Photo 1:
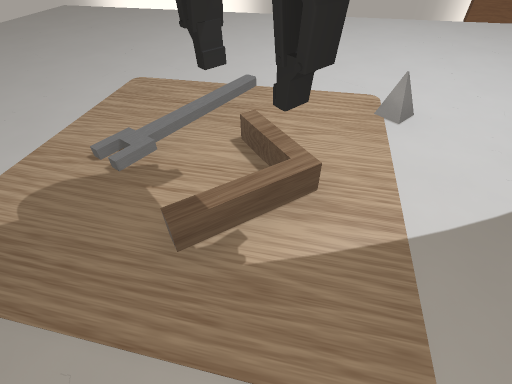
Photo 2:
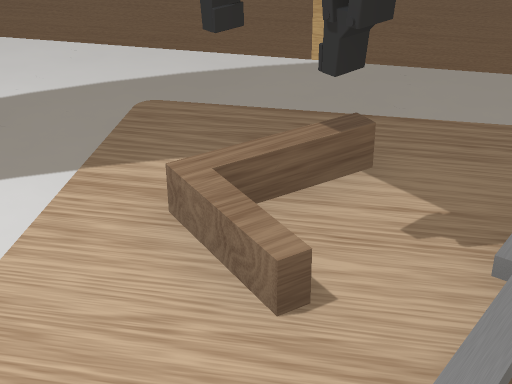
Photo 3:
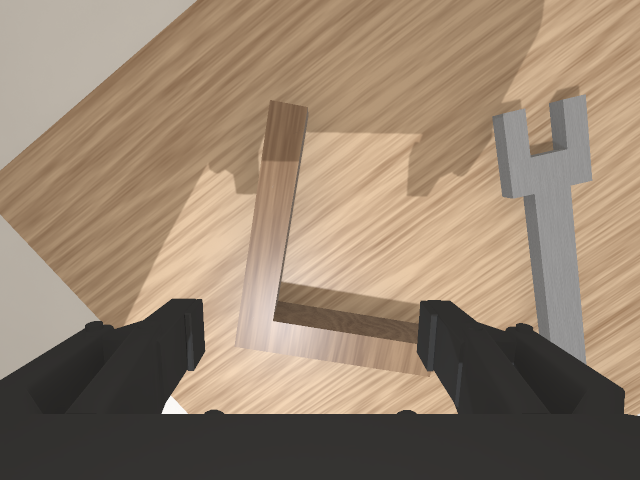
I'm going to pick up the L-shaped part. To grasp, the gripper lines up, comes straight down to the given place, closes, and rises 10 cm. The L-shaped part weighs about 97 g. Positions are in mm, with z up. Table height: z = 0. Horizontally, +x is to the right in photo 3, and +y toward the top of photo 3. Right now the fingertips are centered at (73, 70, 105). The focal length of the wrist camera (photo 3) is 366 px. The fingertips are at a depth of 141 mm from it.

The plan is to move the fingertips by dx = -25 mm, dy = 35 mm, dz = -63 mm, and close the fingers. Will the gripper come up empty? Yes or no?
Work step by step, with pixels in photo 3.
Open fingertips: (187, 213) and (342, 215)
Their height above the table: 42 mm
Way in: clear.
Between the pads: nothing. They close 9 mm short of it.
Answer: Yes

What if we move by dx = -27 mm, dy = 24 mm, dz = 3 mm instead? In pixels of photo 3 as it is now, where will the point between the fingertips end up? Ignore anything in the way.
(236, 267)

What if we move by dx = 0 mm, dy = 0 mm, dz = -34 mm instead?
(312, 295)

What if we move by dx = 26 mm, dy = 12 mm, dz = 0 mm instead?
(381, 295)

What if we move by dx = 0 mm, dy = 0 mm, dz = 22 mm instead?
(311, 354)
